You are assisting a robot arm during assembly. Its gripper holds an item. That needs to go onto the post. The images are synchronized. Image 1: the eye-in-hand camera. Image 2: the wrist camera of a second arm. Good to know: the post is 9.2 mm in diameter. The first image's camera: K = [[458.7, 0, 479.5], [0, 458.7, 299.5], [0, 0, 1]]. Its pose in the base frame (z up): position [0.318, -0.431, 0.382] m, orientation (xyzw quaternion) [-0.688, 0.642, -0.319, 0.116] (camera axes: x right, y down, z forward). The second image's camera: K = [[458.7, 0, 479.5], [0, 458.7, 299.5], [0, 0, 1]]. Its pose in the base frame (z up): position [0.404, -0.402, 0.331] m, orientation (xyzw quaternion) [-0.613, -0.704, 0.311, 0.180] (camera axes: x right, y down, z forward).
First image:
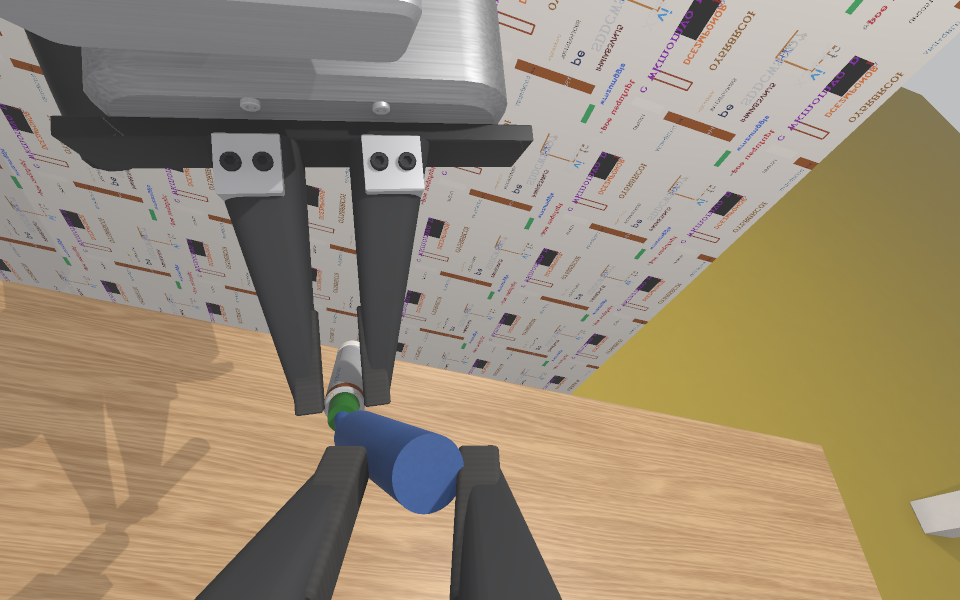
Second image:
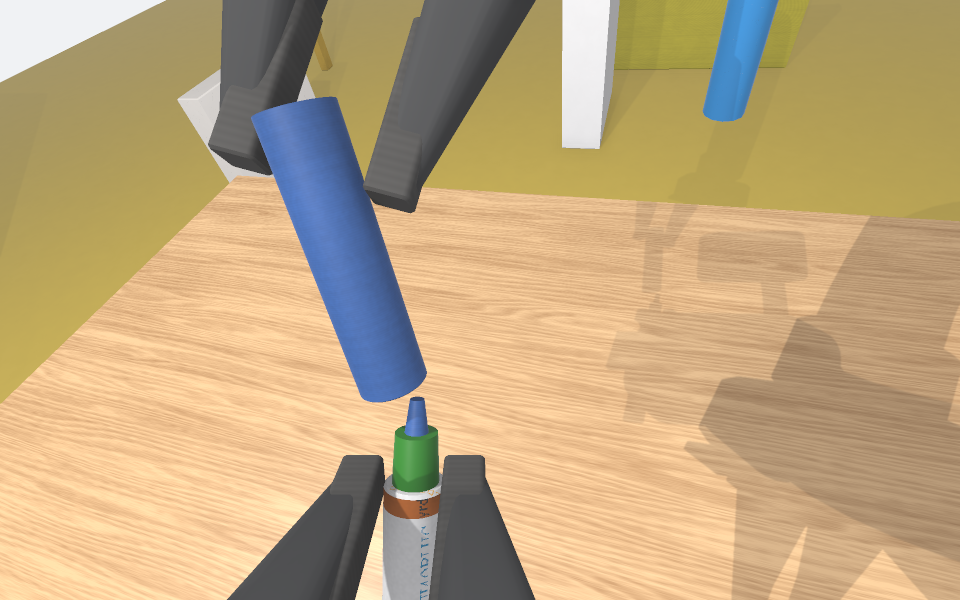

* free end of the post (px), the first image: [341, 428]
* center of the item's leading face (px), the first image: [359, 435]
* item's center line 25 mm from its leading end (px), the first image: [385, 449]
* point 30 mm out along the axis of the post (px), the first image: [332, 486]
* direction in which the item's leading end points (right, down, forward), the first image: [-0.47, 0.13, 0.87]
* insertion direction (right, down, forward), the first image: [-0.23, -0.14, 0.96]
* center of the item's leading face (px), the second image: [394, 383]
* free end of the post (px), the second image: [417, 398]
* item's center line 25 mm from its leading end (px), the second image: [351, 263]
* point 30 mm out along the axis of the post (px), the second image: [420, 241]
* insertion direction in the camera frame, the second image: [-0.03, 0.99, 0.11]
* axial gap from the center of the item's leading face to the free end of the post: 2 mm
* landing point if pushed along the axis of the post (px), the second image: [394, 395]
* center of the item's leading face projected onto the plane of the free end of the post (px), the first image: [359, 431]
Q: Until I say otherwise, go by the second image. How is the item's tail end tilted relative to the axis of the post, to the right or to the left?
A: left
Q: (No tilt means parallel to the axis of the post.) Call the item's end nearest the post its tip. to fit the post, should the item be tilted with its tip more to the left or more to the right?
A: left
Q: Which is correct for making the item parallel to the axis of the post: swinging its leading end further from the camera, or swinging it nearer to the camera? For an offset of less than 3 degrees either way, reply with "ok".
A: nearer
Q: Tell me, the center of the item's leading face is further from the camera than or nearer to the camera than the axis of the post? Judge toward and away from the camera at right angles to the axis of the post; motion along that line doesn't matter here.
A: further
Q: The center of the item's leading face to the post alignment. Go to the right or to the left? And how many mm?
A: 4 mm right
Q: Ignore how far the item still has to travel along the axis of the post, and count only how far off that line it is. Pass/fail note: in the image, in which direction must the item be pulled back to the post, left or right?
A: Right
